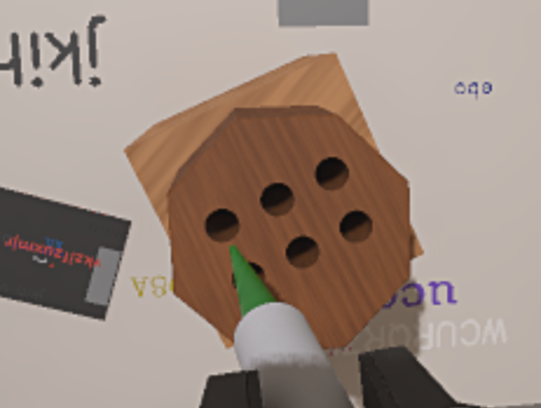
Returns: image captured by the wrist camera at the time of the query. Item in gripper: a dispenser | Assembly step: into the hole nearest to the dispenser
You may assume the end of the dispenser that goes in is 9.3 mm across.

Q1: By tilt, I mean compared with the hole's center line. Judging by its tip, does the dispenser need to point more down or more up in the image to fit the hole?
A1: down
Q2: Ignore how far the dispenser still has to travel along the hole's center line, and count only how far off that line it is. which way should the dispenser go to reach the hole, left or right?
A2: left
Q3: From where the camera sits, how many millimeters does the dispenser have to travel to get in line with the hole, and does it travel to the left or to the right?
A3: 2.7 mm, to the left
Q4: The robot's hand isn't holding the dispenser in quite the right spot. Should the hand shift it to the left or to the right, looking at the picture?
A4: It should shift it to the left.
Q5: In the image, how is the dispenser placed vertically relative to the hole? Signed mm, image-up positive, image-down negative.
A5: +2.3 mm
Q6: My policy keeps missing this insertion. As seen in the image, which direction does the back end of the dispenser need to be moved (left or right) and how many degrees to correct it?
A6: Left, 8 degrees
